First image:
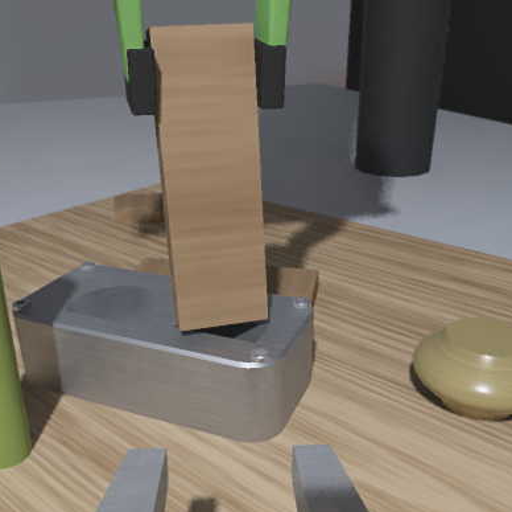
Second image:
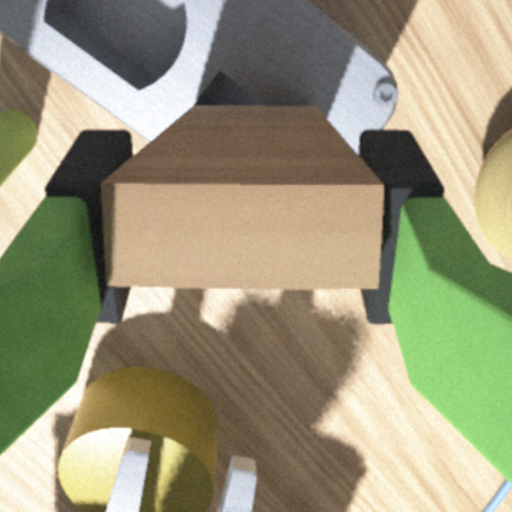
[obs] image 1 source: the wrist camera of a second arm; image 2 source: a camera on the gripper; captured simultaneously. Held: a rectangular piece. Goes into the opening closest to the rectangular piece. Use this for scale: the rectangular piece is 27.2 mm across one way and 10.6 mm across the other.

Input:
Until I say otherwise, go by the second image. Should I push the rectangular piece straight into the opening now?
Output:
Not yet. Swing the rectangular piece's back end 8.9 deg away from the camera, pivoting on its tip. Roll it 37.6 deg clockwise, as seen from its back end. Then slide it straight in.
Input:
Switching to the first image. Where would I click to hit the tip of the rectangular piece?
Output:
(221, 319)
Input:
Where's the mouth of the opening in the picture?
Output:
(221, 326)
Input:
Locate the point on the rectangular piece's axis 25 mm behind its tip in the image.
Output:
(214, 239)
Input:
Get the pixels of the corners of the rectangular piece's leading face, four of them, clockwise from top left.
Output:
(175, 320), (258, 308), (268, 318), (180, 331)
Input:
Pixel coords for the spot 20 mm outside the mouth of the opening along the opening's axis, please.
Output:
(219, 267)
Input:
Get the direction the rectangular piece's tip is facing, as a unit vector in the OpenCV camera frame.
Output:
[0.06, 0.94, 0.32]
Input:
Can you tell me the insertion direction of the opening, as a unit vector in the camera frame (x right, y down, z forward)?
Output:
[0.01, 0.89, 0.46]
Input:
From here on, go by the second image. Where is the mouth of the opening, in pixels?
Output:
(254, 126)
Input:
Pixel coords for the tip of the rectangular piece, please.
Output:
(254, 129)
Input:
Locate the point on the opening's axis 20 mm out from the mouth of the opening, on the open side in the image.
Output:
(253, 154)
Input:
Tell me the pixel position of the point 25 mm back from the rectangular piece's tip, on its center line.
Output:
(252, 147)
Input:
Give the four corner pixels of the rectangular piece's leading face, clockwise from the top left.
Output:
(192, 105), (316, 106), (315, 153), (193, 153)
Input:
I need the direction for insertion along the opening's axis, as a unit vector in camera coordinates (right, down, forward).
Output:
[0.01, -0.34, 0.94]
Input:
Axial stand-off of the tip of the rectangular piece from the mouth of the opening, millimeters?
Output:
3 mm
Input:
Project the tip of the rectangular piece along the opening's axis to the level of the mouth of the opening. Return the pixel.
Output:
(254, 126)
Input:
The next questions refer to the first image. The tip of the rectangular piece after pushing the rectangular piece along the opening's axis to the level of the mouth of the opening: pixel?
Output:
(221, 326)
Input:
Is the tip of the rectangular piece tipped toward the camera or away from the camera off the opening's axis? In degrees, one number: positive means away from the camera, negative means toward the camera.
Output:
-8.6
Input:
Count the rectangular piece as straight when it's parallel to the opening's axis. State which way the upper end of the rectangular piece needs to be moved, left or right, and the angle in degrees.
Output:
Right, 2.3 degrees
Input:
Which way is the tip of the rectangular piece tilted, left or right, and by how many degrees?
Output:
Right, 2.3 degrees
